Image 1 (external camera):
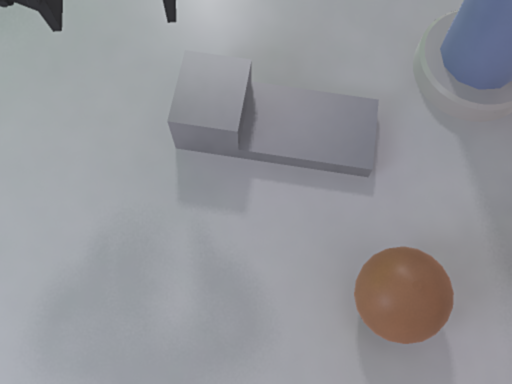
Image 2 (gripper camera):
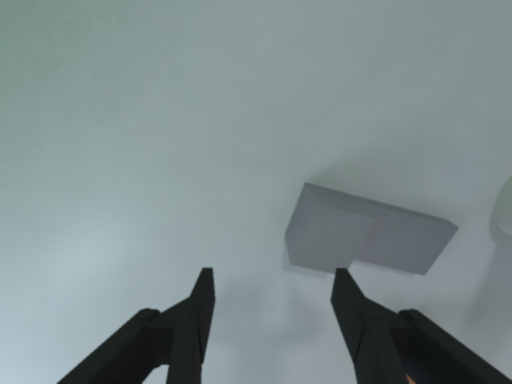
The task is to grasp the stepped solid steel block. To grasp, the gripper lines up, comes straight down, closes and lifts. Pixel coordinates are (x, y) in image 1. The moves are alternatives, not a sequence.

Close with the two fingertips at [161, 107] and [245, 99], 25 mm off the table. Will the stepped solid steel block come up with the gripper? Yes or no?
No

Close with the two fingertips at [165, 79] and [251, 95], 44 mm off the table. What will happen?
The fingers miss it, and close on air.
